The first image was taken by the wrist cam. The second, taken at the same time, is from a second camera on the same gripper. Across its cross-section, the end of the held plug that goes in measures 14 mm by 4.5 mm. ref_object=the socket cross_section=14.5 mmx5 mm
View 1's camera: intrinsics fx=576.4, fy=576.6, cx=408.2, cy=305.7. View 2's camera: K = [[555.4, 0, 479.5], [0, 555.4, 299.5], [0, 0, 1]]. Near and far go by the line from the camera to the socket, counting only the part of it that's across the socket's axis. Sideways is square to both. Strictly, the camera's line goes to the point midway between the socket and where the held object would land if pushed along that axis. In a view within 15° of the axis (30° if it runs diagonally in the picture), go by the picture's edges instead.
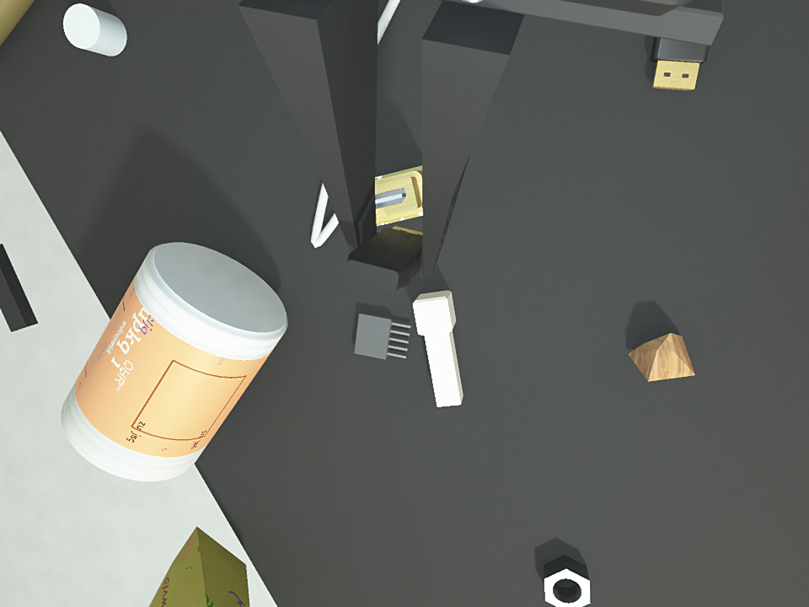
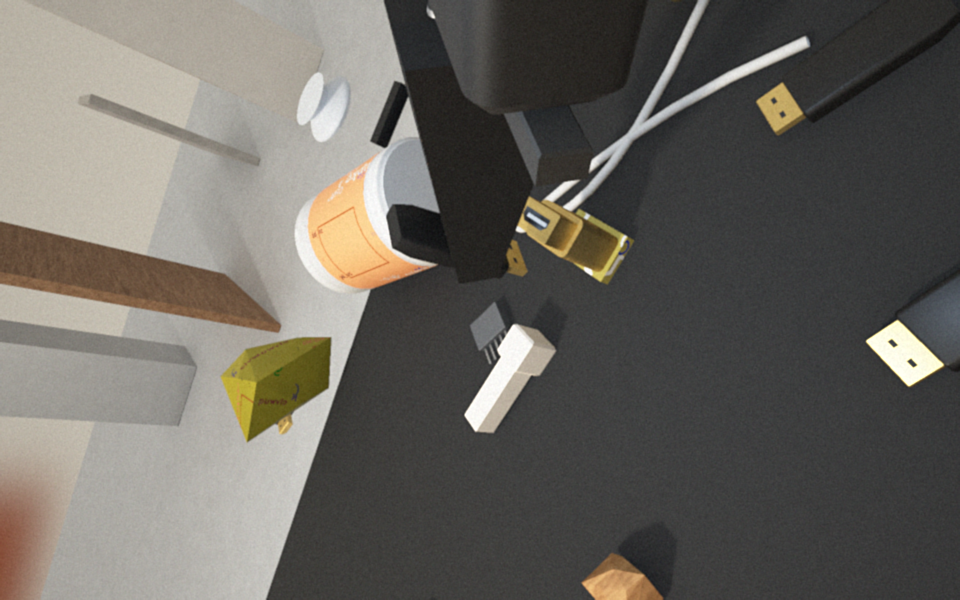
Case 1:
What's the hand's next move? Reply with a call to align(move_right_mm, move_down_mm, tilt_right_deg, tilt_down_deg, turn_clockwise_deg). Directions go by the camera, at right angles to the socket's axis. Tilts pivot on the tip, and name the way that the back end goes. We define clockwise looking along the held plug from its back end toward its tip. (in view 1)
align(-10.4, -12.5, 3, -6, -25)
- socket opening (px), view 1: (386, 199)
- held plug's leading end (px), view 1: (413, 236)
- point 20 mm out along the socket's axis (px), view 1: (372, 202)
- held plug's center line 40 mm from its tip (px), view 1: (380, 267)
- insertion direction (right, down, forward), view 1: [0.19, -0.23, 0.96]
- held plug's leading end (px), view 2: (518, 260)
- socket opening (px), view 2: (535, 219)
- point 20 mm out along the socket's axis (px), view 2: (495, 200)
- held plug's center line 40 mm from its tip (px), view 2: (419, 233)
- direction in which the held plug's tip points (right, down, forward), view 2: [0.80, 0.17, 0.57]
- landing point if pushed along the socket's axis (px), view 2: (526, 263)
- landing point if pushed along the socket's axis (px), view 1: (415, 235)

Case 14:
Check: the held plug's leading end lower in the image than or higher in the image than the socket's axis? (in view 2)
lower
